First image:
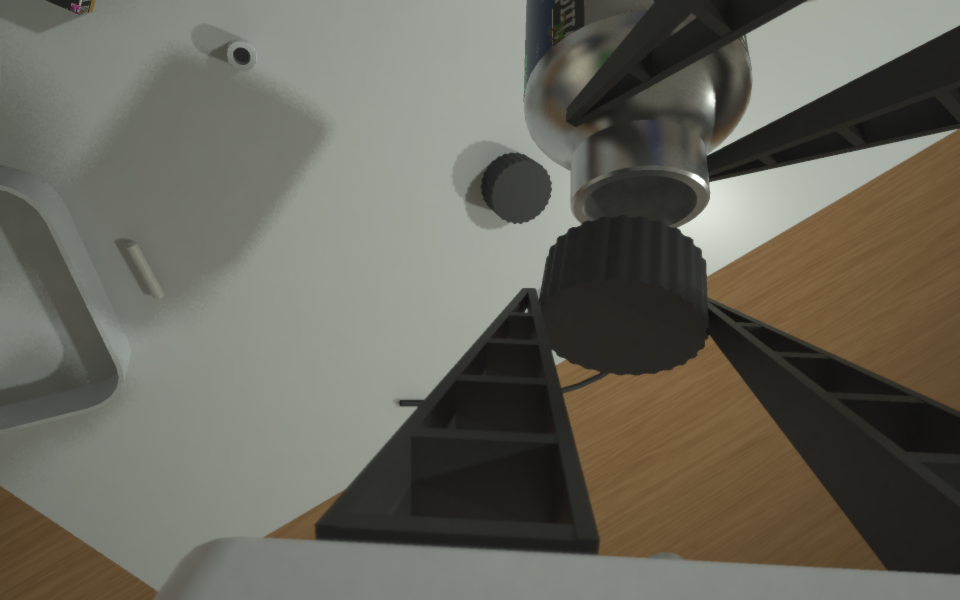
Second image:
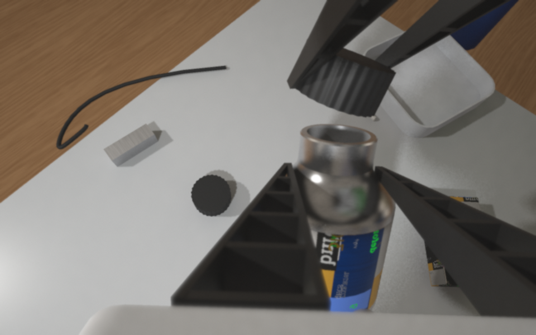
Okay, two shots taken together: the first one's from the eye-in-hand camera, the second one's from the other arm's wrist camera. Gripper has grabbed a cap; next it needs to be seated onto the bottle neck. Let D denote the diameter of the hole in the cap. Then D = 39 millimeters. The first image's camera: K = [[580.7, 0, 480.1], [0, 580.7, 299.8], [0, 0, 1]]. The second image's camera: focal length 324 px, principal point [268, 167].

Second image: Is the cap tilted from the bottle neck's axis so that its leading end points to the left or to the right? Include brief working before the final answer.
Leading end at [333, 96]
20 mm back along its center line: [350, 57]
If it were straight, that would be at [338, 54]
The difference has a component of 12.7 px to the right
At about 2.18 px/mm, that's 12.7 / 2.18 = 5.8 mm
Its back end leans asin(5.8 / 20) = 17° that way, so its leading end points to the left
Answer: left

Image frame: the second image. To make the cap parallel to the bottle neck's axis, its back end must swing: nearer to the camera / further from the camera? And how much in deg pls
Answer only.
further, 4 degrees

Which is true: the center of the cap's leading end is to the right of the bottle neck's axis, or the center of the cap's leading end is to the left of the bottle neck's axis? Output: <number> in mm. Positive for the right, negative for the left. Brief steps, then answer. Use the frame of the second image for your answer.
Leading end at [333, 96], bottle neck at [338, 133]
Gap along the axis ≈ 15.9 mm
Pushed straight on, it lands at [329, 128]
Its miss has a component of 9.1 px to the left
Scale that way ≈ 2.03 px/mm
Offset = 9.1 / 2.03 = 4.5 mm
Answer: -4.5

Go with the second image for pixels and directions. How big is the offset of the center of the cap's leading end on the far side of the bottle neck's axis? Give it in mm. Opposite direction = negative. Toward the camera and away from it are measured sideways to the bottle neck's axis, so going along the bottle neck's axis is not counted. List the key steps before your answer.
The second image: leading end at [333, 96], bottle neck at [338, 133]
The first image: leading end at [623, 271], bottle neck at [638, 206]
Let g be the gap along the axis, d the offset away from the second image's camera, and s the offset to the right in the second image
s ≈ -4.5 mm
In the second image it looks 17.5 mm out along the axis: 0.96 g + 0.26 d = 17.5
In the first image it looks -5.1 mm across the axis (right is positive): -0.89 d - 0.45 s = -5.1
Solving: g = 16.1 mm, d = 8.0 mm
Answer: 8.0
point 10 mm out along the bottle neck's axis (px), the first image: [640, 238]
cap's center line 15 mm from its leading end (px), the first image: [620, 314]
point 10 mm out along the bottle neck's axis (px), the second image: [340, 113]
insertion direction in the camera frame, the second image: [-0.04, 0.92, 0.38]
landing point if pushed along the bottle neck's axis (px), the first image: [621, 221]
